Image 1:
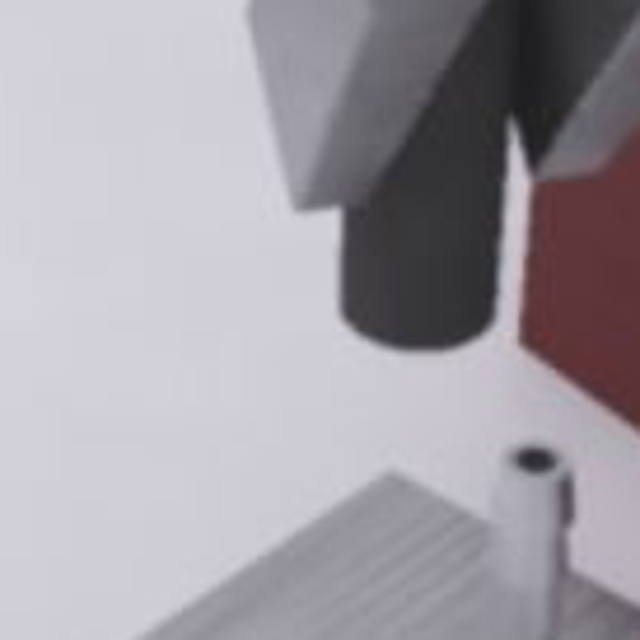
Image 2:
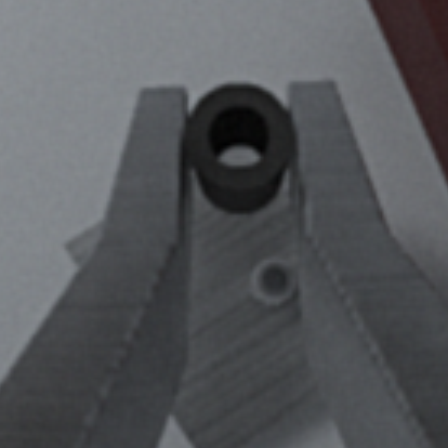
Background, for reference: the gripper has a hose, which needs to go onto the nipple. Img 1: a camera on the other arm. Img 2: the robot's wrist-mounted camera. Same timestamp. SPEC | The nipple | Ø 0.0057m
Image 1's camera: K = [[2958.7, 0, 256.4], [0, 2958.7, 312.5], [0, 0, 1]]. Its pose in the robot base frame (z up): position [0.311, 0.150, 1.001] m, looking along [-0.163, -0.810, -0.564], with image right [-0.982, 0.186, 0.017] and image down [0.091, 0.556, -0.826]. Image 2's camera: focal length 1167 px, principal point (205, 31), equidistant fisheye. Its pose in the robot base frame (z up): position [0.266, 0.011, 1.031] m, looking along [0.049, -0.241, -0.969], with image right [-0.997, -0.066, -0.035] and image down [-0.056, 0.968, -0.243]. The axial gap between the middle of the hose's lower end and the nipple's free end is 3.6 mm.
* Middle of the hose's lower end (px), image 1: (417, 310)
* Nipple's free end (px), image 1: (536, 460)
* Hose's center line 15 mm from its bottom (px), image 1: (428, 114)
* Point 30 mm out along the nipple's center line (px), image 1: (573, 46)
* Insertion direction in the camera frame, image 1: [-0.02, 0.83, 0.56]
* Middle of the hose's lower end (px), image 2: (240, 171)
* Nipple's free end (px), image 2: (274, 279)
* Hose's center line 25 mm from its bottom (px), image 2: (239, 140)
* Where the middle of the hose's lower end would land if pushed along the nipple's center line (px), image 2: (240, 175)
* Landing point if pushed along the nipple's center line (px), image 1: (414, 354)
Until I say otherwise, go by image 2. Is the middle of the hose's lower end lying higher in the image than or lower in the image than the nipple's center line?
Higher
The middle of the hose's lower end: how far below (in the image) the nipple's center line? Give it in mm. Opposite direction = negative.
-13.0
